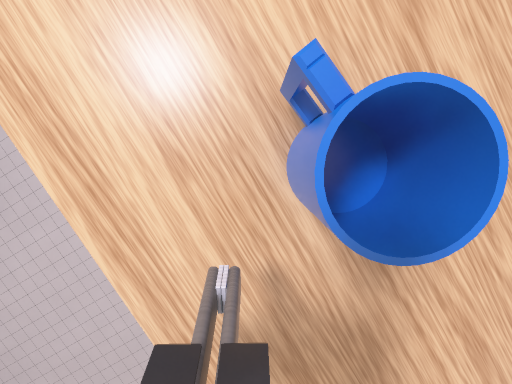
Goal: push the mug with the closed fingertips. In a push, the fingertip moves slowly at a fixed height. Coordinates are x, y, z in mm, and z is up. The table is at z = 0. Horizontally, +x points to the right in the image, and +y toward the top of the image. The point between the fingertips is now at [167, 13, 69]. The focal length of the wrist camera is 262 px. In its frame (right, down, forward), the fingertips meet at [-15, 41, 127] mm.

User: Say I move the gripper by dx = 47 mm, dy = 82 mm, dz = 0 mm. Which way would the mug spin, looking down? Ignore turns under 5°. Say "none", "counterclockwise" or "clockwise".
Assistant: clockwise

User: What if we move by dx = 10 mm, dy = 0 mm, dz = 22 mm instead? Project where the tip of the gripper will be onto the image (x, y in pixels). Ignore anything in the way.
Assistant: [244, 301]

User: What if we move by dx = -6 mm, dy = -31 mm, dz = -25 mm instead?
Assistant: [220, 308]

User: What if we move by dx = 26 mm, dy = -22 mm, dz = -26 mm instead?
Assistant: [274, 292]
